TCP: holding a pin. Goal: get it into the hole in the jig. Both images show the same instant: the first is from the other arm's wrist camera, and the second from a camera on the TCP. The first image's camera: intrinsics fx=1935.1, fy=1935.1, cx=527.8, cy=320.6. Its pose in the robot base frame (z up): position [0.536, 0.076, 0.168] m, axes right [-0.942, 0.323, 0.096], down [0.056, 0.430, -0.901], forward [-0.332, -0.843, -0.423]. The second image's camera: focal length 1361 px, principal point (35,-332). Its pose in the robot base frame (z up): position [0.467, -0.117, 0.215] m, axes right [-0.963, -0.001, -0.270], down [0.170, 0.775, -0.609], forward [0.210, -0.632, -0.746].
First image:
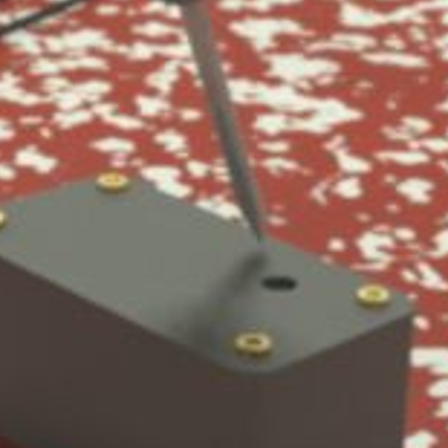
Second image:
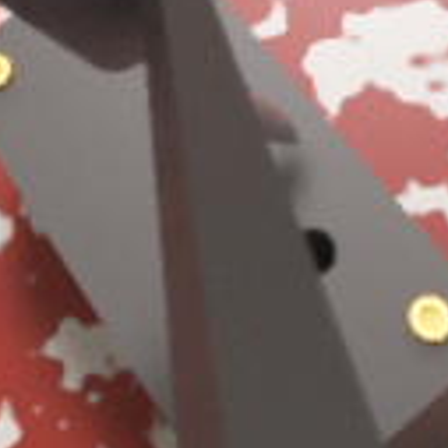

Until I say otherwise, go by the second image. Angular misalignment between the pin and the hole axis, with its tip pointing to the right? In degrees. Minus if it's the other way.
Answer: 17
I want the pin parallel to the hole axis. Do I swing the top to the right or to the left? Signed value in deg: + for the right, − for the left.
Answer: 17
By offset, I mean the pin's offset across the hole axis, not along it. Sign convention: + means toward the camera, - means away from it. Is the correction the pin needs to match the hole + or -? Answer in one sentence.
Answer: The correction is +.
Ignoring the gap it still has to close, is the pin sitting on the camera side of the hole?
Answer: No
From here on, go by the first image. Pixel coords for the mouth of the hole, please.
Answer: (279,283)
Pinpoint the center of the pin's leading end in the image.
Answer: (261,241)
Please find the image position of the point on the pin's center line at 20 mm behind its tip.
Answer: (223,115)
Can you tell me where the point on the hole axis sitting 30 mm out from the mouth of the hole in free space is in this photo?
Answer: (289,74)
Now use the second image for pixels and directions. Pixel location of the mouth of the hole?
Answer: (313,251)
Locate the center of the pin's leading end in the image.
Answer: (297,141)
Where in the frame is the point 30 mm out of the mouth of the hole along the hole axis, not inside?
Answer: (275,157)
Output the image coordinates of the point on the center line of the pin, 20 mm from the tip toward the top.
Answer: (217,84)
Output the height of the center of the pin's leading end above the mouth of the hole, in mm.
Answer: 1
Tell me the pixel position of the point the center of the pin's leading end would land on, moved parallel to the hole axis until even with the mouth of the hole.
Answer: (298,145)
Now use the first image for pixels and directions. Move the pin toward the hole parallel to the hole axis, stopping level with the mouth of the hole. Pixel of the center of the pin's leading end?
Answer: (261,249)
